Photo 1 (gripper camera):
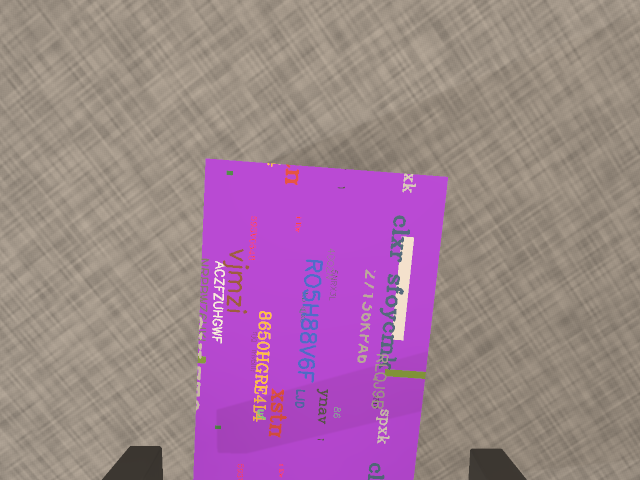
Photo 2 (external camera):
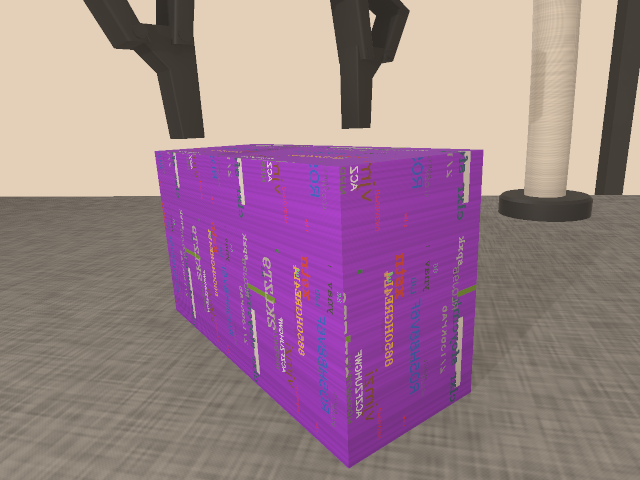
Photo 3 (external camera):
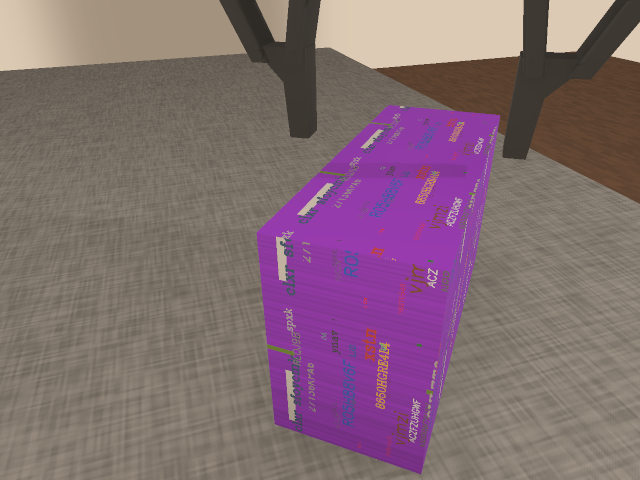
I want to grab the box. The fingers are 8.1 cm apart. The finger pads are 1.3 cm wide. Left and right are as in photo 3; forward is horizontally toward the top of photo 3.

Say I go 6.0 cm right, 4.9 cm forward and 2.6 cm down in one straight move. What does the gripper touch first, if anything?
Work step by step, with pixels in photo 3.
Path of the gripper's tip: (402, 142) to (498, 156)
Height above the table: 10.1 cm to 7.5 cm
After 2.7 cm, a finger hits the box at (350, 141).
Answer: The box
